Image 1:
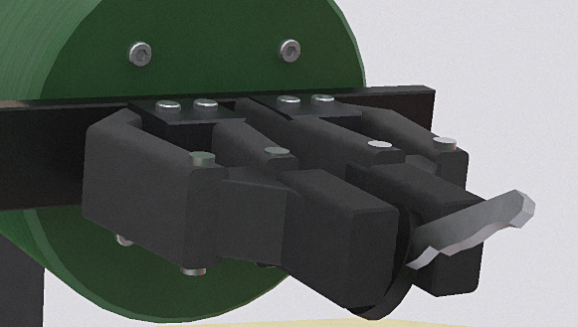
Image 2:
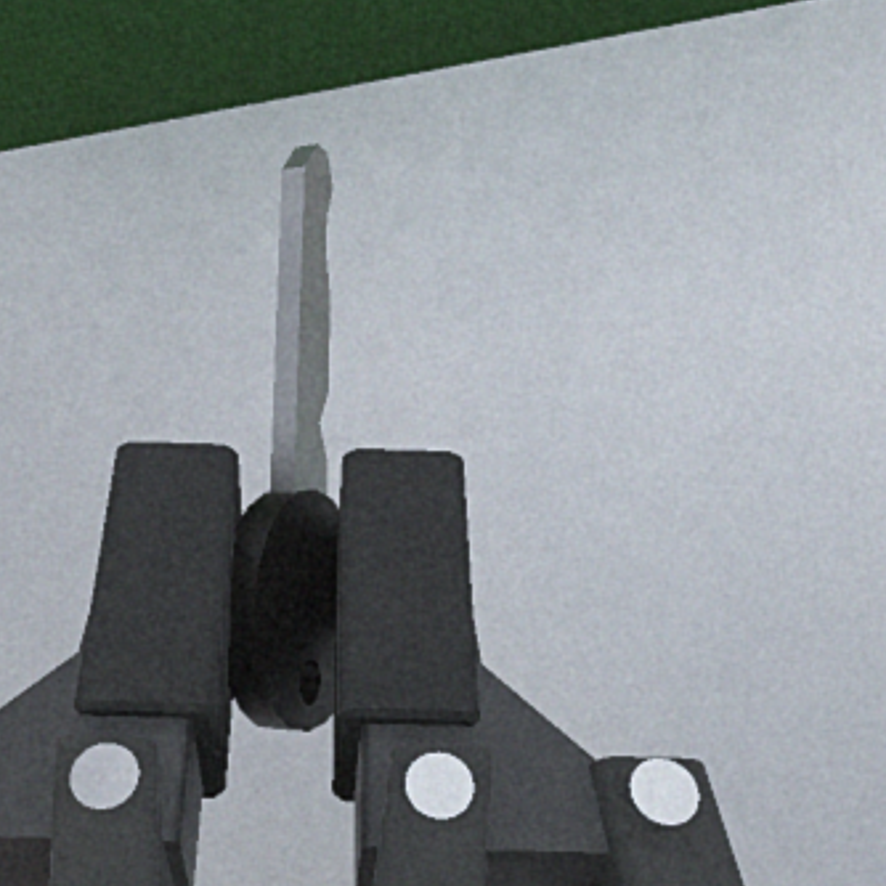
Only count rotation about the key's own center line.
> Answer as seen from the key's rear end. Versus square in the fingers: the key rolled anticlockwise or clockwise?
Anticlockwise
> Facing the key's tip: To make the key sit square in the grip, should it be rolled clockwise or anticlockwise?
Anticlockwise
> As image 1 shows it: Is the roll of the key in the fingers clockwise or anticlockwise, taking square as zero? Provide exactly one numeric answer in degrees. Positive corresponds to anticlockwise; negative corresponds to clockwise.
-26
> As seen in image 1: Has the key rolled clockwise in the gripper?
Yes
